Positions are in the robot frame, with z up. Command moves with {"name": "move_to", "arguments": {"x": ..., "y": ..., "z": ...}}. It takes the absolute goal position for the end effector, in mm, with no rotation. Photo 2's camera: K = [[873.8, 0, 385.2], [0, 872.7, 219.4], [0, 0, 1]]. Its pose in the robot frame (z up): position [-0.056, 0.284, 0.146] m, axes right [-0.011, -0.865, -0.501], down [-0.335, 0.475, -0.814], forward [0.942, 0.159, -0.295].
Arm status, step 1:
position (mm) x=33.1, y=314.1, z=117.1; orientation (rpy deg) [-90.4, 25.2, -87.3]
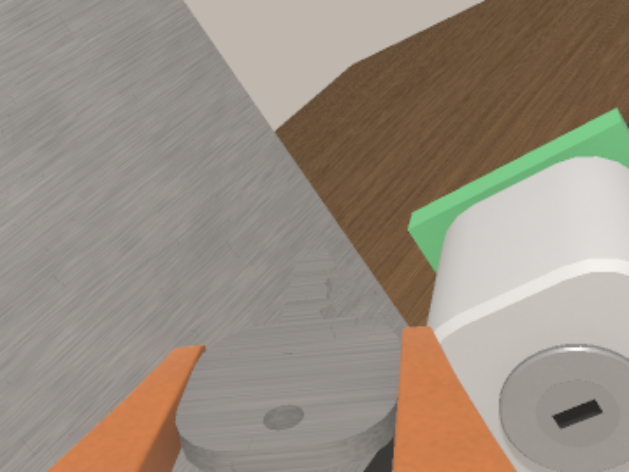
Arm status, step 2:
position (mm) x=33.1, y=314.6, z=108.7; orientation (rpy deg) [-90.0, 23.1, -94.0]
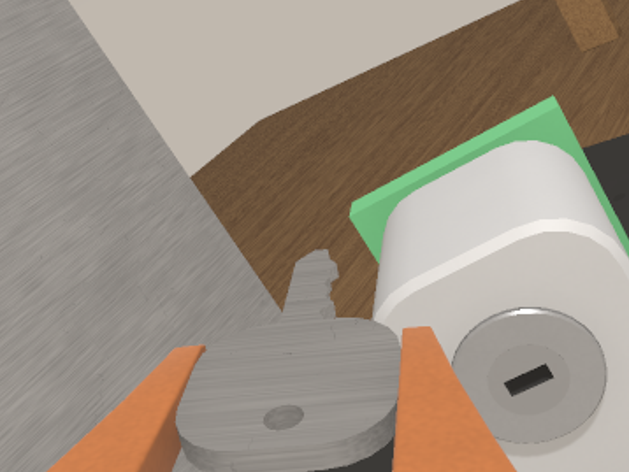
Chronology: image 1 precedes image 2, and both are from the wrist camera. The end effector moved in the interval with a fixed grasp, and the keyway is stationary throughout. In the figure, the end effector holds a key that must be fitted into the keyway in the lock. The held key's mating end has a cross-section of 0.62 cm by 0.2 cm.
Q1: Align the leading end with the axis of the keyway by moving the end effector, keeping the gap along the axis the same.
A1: {"name": "move_to", "arguments": {"x": 32.0, "y": 299.5, "z": 75.2}}

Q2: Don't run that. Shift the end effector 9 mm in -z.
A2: {"name": "move_to", "arguments": {"x": 33.1, "y": 314.6, "z": 99.7}}

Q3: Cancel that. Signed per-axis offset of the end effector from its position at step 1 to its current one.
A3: x=0.0, y=0.5, z=-8.4
